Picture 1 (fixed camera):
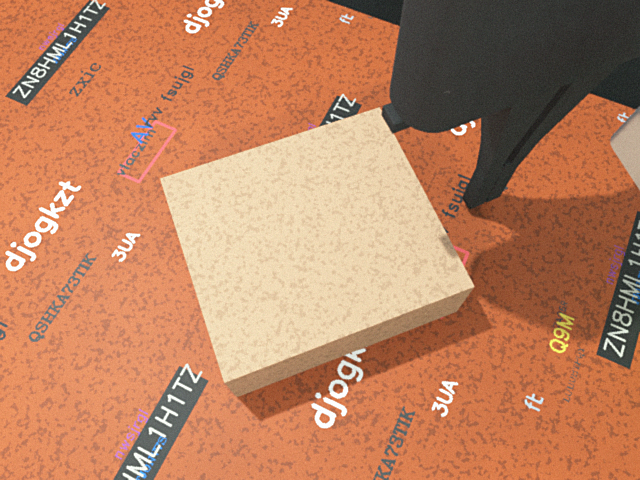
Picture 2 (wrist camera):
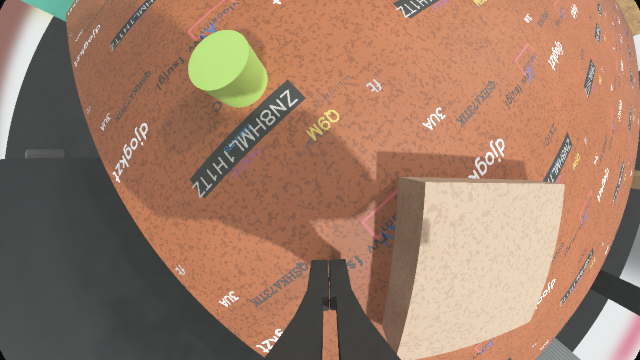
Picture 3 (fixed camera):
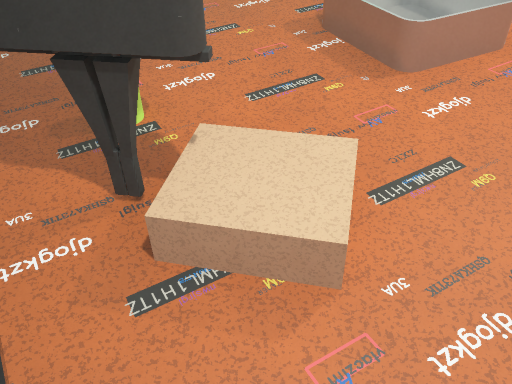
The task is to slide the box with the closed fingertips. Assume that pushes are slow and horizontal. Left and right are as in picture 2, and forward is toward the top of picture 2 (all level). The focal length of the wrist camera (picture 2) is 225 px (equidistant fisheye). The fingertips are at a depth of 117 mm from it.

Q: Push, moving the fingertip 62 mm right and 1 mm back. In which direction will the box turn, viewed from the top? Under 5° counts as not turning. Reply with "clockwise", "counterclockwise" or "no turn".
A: no turn
